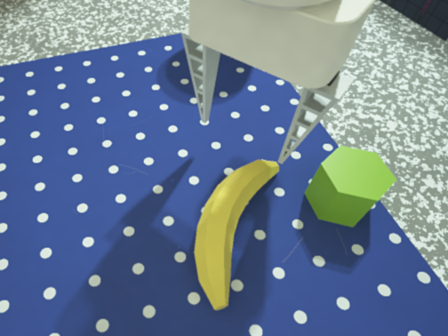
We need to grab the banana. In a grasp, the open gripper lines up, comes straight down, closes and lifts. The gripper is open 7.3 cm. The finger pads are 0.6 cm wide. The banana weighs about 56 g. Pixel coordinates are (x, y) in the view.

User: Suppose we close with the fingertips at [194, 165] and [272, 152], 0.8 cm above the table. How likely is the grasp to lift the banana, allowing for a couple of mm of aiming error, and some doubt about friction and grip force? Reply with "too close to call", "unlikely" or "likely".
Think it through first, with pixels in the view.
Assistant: Way in: clear.
Between the pads: nothing. They close 0.6 cm to the side of it.
Answer: unlikely
